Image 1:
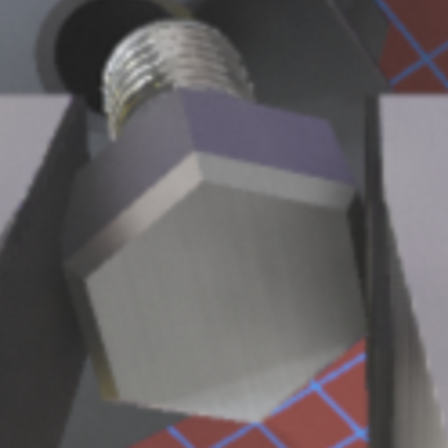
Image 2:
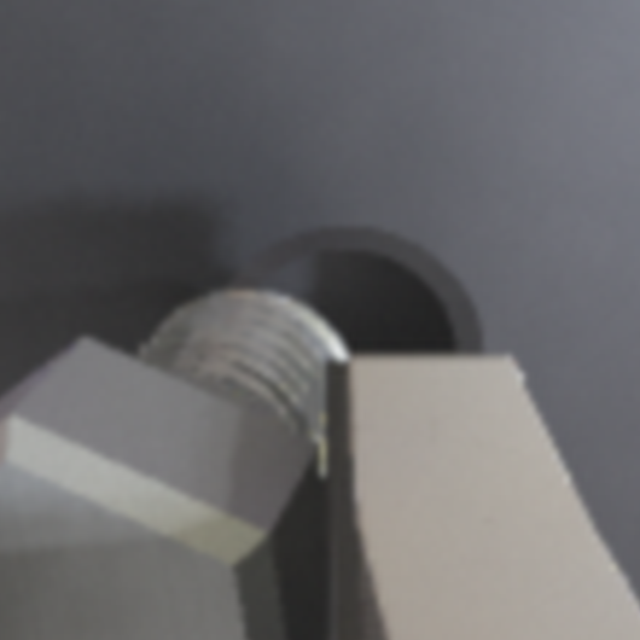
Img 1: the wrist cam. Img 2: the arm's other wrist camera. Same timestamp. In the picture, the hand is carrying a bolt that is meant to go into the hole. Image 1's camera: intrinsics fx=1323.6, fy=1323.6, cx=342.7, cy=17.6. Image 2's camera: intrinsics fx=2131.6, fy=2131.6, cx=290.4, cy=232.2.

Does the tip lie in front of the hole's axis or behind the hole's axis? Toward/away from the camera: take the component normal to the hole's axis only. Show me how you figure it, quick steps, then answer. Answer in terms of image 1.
Image 1: tip at x=173, y=80, hole at x=122, y=61
Image 2: tip at x=253, y=391, hole at x=344, y=359
Let g be the gap along the axis, d the offset away from image 1's camera, and s the offset to the right in image 1
s ≈ 6.1 mm
In image 1 it looks 0.2 mm out along the axis: 0.45 g + 0.89 d - 0.04 s = 0.2
In image 2 it looks 1.8 mm out along the axis: 0.36 g - 0.86 d - 0.36 s = 1.8
Solving: g = 5.6 mm, d = -2.3 mm
Answer: in front
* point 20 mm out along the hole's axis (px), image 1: x=92, y=145
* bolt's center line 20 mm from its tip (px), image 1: x=196, y=169
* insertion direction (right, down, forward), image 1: [0.00, -0.40, 0.92]
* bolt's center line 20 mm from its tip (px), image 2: x=174, y=506
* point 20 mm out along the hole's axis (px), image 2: x=352, y=471
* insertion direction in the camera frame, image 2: [0.00, -0.30, 0.95]
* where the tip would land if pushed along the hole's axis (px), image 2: x=254, y=362
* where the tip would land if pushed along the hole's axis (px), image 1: x=179, y=59
